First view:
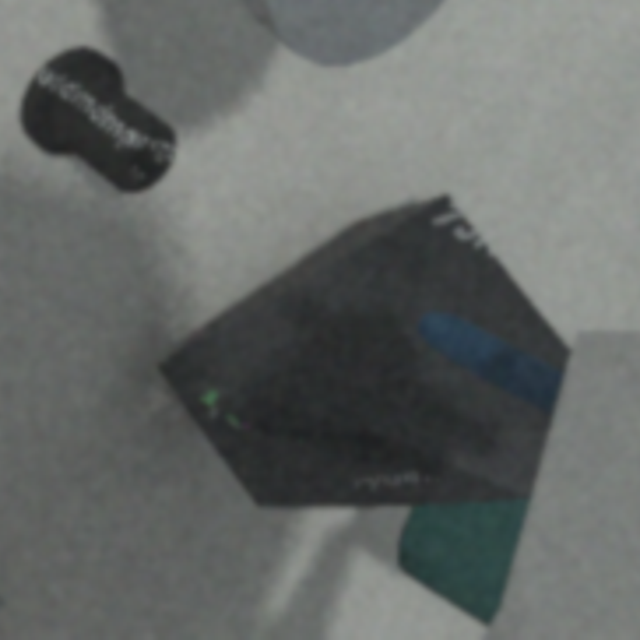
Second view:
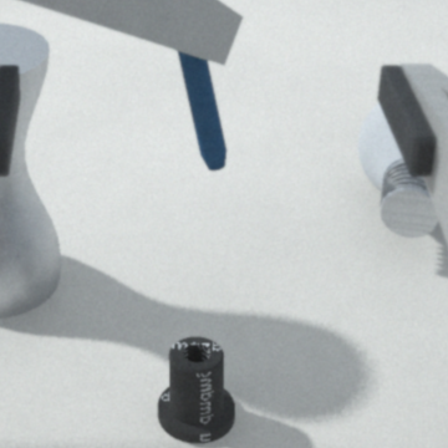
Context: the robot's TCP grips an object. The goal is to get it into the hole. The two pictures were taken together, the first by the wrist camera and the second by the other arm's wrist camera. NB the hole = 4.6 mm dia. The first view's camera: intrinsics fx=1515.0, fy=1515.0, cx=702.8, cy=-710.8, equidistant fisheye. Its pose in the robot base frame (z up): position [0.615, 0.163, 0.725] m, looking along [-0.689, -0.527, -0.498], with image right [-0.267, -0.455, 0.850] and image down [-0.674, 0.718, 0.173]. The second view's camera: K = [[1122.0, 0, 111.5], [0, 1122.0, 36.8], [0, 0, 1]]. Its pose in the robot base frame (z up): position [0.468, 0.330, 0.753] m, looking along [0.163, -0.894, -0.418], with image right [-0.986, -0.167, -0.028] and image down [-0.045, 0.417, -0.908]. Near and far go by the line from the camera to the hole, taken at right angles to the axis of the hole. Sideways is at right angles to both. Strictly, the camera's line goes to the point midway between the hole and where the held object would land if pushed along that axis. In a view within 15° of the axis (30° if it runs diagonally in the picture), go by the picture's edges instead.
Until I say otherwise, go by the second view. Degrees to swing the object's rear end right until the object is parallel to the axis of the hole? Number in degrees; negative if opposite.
11.7
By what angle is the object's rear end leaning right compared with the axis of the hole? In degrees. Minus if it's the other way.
-11.7
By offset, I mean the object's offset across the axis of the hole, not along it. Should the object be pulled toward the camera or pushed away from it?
pulled
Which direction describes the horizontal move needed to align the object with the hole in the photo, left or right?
Left
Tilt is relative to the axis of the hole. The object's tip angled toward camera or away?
toward
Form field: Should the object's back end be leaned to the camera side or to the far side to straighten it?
The back end should be leaned 4.6° to the camera side.
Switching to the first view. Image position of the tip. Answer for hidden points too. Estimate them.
(428, 323)
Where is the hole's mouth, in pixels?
(147, 160)
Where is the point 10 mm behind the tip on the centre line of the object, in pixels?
(507, 367)
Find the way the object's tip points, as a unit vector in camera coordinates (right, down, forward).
[-0.80, 0.02, 0.60]
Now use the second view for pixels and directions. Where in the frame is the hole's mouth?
(196, 353)
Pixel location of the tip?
(216, 166)
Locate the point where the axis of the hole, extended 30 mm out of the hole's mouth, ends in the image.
(197, 198)
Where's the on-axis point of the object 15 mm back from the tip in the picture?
(197, 77)
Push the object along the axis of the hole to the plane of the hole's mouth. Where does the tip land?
(214, 346)
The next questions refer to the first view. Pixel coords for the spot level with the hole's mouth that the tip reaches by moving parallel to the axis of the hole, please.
(172, 150)
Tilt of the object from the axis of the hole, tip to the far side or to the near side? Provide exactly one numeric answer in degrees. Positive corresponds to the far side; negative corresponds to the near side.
12.4
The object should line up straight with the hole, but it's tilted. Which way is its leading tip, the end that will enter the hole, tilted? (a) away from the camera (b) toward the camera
a
